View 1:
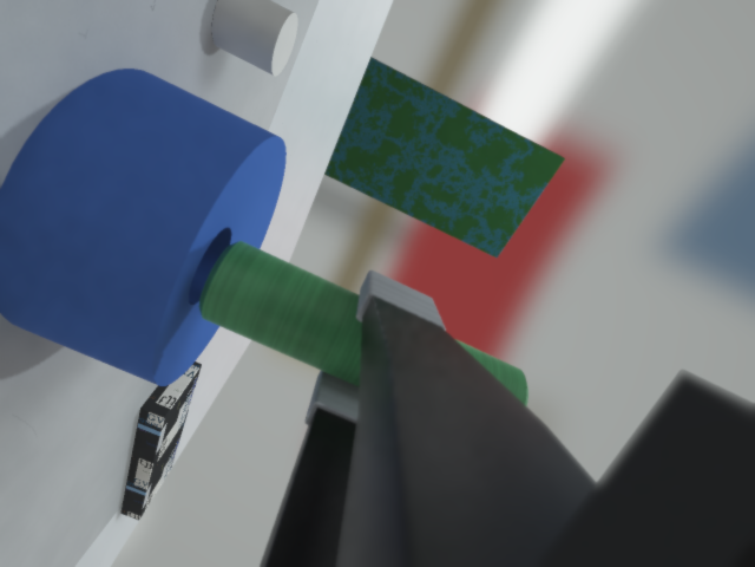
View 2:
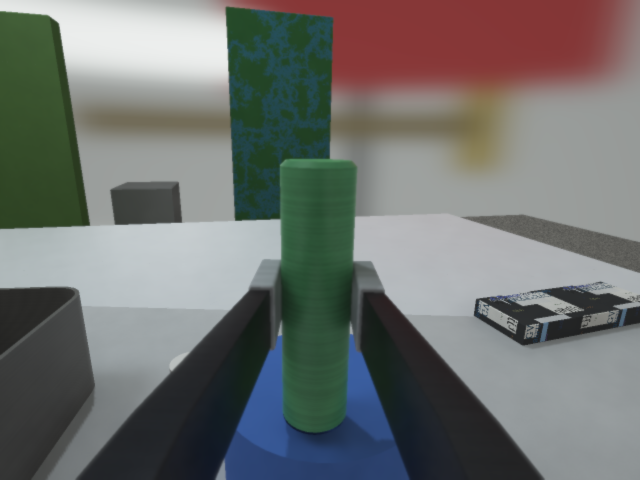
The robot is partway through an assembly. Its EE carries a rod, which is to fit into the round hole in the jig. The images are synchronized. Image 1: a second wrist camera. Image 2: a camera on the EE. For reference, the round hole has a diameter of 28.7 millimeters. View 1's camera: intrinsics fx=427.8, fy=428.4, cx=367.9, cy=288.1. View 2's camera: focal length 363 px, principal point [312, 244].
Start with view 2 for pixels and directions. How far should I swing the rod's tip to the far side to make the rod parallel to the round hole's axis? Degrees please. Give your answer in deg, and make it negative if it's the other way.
0

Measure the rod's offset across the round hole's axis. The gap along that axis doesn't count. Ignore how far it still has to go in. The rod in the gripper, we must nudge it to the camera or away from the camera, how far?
Away from the camera, 6.6 mm.

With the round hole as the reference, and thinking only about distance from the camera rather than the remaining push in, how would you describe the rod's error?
Closer to the camera than the target
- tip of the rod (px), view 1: [218, 277]
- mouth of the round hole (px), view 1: [211, 266]
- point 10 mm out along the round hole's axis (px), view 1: [238, 278]
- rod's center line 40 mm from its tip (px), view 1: [331, 328]
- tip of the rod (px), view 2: [314, 411]
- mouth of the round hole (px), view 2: [314, 410]
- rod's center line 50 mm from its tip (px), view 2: [316, 306]
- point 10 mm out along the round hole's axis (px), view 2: [314, 391]
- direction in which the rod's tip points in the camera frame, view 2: [-0.01, 0.96, 0.27]
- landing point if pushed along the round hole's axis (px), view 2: [314, 421]
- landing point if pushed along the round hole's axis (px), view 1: [203, 270]

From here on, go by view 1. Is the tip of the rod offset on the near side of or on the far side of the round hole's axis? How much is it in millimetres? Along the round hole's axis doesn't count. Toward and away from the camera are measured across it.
near side, 6.2 mm
